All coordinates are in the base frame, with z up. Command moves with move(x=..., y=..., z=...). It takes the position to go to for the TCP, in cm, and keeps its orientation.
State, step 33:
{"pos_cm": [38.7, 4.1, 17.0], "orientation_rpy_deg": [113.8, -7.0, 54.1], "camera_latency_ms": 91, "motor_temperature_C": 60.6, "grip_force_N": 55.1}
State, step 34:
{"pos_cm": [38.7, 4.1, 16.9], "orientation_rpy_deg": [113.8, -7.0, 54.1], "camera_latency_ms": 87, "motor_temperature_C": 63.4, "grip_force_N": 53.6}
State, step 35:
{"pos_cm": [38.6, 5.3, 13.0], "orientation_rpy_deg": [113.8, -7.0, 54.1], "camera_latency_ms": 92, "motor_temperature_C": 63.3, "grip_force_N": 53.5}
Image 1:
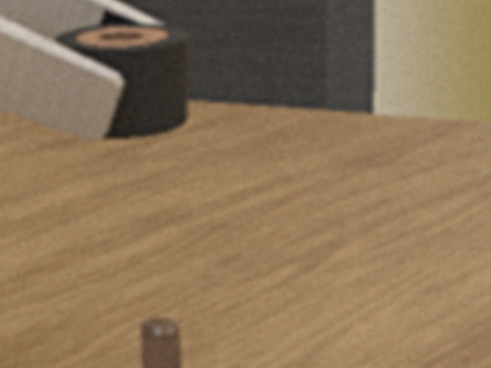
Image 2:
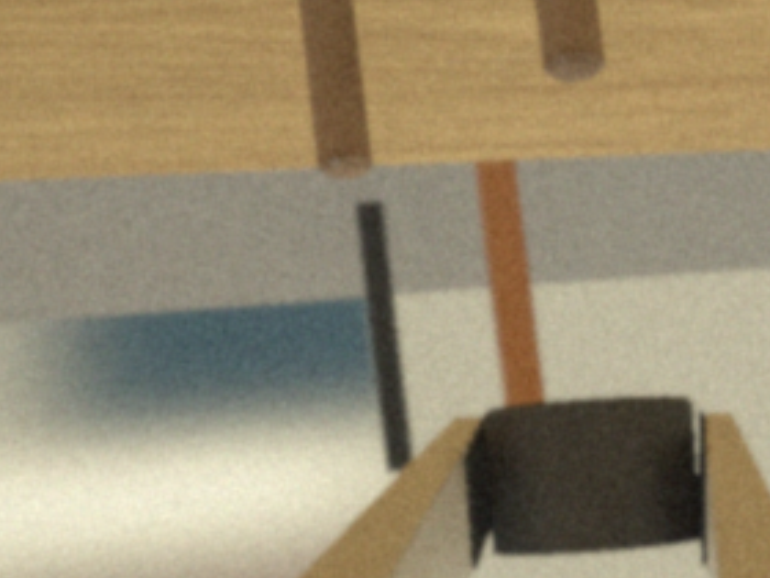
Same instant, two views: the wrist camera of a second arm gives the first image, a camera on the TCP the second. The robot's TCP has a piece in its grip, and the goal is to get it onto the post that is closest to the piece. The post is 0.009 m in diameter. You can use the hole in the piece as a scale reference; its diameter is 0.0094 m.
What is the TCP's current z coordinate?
13.0
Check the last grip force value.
53.5 N
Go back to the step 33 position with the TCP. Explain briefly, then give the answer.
Now at [38.6, 5.3, 13.0]
Move by [0.1, -1.2, 4.0]
x: 38.6 + 0.1 = 38.7
y: 5.3 - 1.2 = 4.1
z: 13.0 + 4.0 = 17.0
=> move(x=38.7, y=4.1, z=17.0)
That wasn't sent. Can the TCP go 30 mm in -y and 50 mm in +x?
move(x=43.6, y=2.3, z=13.0)
